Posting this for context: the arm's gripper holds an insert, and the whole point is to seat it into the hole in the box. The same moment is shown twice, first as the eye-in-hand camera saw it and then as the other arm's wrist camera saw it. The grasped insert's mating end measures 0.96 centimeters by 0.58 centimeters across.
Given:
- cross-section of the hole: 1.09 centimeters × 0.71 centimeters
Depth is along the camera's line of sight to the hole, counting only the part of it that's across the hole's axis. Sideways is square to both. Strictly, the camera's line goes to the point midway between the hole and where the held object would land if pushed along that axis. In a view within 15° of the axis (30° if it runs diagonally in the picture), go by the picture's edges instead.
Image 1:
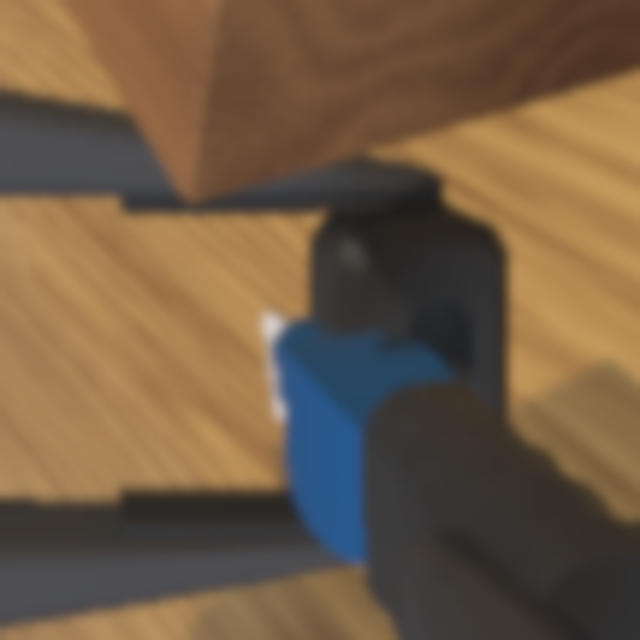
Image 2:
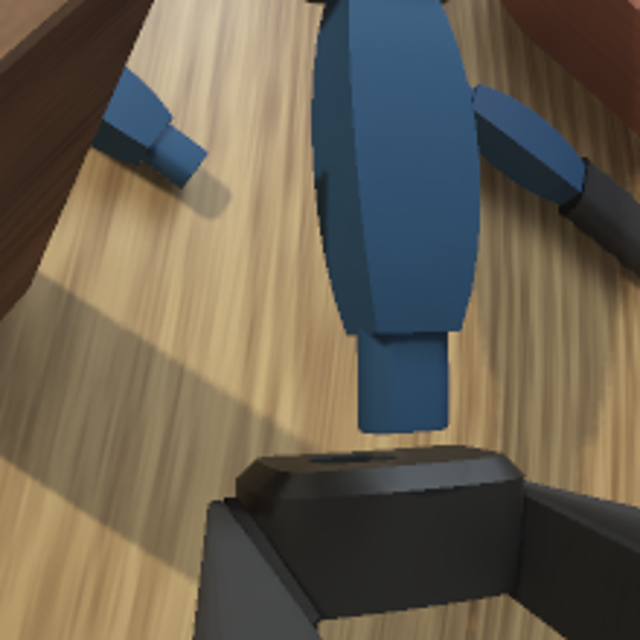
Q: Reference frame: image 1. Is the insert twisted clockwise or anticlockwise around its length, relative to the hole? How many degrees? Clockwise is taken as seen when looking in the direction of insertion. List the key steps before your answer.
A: Across its tip, its midline runs from (274, 366) to (327, 360)
Matched to the hole, that would run from (274, 365) to (327, 361)
So it's rolled about 2° anticlockwise
Answer: Anticlockwise, 2°
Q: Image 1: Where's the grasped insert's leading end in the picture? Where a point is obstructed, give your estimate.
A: (301, 363)
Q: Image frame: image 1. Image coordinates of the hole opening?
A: (442, 349)
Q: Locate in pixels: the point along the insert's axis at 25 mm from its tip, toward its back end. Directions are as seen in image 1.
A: (360, 429)
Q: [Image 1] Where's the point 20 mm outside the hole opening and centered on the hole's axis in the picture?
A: (502, 395)
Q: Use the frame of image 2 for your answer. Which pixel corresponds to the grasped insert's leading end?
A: (403, 430)
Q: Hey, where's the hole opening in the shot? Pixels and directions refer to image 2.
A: (352, 458)
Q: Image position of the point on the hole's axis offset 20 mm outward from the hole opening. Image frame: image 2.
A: (351, 290)
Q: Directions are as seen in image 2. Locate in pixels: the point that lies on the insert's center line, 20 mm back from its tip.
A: (398, 230)
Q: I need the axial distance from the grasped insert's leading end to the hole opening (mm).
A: 4.8 mm
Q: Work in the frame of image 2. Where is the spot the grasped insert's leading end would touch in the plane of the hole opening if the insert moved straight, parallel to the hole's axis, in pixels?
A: (402, 477)
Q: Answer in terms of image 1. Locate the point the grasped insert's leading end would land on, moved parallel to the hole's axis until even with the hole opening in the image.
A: (291, 353)
